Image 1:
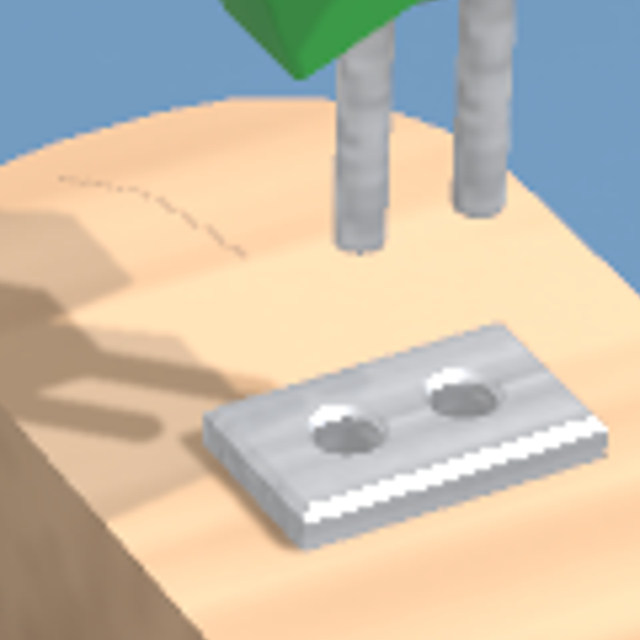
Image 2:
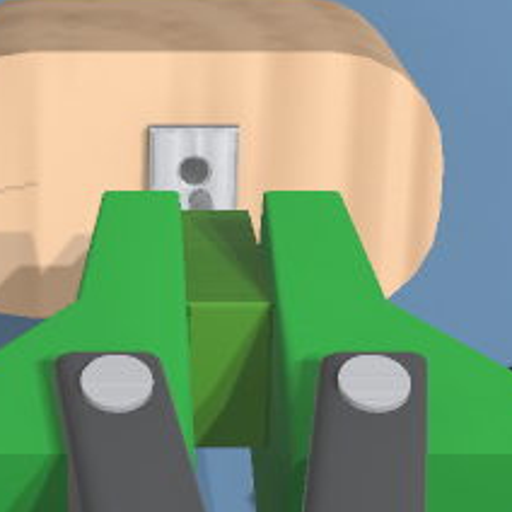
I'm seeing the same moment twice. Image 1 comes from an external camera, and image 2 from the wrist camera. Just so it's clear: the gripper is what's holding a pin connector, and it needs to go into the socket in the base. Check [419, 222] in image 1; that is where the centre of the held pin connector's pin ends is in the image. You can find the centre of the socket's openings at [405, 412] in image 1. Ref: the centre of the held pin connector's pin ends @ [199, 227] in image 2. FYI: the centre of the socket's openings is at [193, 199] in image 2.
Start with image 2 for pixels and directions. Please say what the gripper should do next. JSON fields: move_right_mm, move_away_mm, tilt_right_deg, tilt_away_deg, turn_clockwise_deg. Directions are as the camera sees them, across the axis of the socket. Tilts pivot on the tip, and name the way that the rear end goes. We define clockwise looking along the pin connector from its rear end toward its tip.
{"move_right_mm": -0.1, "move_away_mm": 0.3, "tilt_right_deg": 0, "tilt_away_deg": 0, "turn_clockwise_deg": 0}
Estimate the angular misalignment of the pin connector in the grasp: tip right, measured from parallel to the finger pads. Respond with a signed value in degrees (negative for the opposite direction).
0
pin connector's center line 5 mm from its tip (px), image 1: [423, 107]
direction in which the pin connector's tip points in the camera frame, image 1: [0.03, 0.75, 0.66]
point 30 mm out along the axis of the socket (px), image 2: [217, 324]
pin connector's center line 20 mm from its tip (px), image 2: [215, 313]
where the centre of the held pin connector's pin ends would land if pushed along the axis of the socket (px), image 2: [193, 196]
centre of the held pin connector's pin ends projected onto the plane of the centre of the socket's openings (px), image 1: [411, 410]
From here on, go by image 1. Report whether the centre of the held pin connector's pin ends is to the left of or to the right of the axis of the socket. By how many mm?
right, 0.2 mm
